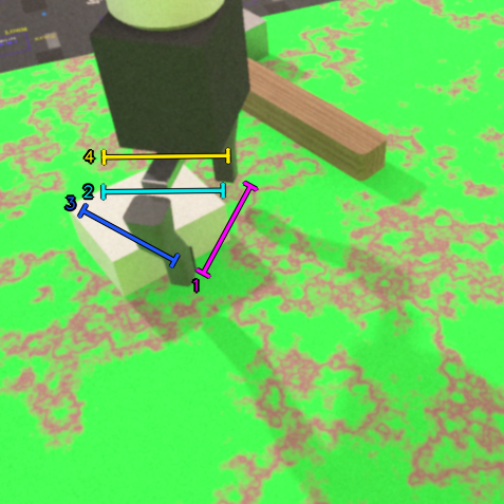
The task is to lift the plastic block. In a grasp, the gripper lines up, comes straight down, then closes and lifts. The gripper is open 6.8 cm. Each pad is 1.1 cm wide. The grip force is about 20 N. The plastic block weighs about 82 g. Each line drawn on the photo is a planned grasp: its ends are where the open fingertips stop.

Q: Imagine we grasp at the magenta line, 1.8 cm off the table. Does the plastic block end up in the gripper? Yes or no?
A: No
